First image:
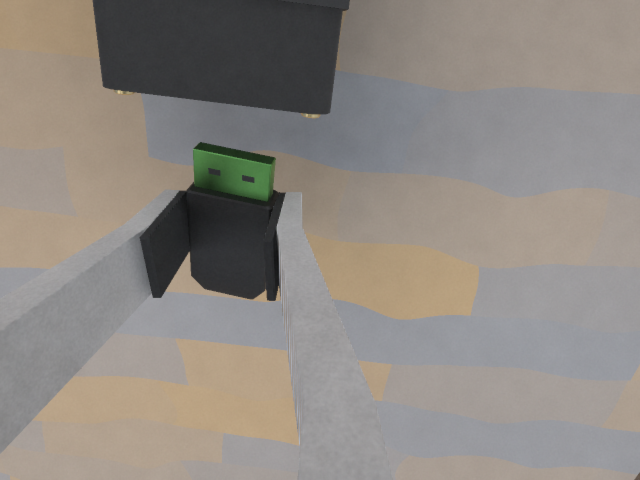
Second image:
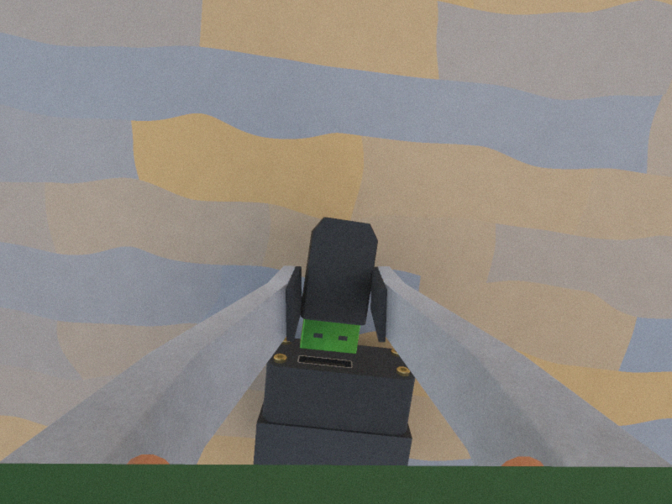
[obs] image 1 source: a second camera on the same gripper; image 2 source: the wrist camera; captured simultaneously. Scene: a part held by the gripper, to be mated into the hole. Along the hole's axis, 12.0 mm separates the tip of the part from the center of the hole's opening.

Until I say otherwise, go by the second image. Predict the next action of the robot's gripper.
Swing the part's back end 9° nearer to the camera, pivoting on its tip. Twist it 7° clockwise, as seen from its back end. Shift the part 12.6 mm further from the camera. Then push it straight in.
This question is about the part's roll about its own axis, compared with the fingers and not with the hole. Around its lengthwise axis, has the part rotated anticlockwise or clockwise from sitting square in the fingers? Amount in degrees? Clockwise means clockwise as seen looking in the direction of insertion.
anticlockwise, 8°
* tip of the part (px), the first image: (234, 153)
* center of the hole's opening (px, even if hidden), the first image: (245, 99)
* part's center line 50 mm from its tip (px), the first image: (231, 285)
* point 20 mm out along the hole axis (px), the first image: (243, 166)
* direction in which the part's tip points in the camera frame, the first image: [0.14, -0.79, -0.60]
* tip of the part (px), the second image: (327, 349)
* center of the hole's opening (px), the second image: (325, 361)
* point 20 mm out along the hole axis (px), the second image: (330, 318)
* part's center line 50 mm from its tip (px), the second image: (346, 223)
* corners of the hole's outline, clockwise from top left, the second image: (299, 355), (351, 361), (351, 367), (298, 362)
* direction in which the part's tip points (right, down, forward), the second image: [-0.14, 0.99, 0.04]
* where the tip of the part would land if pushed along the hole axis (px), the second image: (324, 376)
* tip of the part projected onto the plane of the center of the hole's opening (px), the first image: (235, 108)
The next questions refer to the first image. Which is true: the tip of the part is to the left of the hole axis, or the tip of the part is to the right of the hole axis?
left
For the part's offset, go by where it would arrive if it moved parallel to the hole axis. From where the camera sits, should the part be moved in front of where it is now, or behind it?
behind
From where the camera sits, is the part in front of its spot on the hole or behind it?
in front
